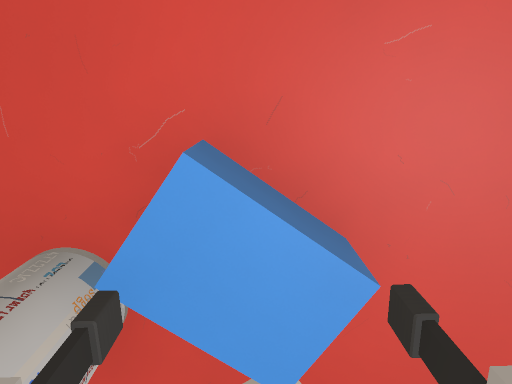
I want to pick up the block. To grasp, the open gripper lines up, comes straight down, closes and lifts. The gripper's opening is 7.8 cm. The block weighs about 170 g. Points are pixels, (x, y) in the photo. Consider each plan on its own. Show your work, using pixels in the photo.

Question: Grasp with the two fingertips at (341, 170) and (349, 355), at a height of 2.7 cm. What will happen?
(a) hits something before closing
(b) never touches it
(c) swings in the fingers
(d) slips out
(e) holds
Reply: Way in: clear.
The fingers overlap it by 1.6 cm from their tips.
They meet a corner or a slope.
That's too steep for friction to hold.
Answer: d

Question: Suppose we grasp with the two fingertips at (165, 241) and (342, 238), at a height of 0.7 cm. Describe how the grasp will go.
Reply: Way in: a finger hits the block at (371, 293).
Answer: A finger hits the block on the way in.

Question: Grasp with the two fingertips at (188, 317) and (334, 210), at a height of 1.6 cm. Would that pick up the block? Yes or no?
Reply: Way in: clear.
The fingers overlap it by 2.7 cm from their tips.
Width at the pads: 6.0 cm
Once gripped, the pads press on it about 15° from head-on.
Weight: about 170 g
Center of mass: (240, 258), 1.0 cm horizontally from the middle of where it's gripped
The pads can hold that.
Answer: Yes
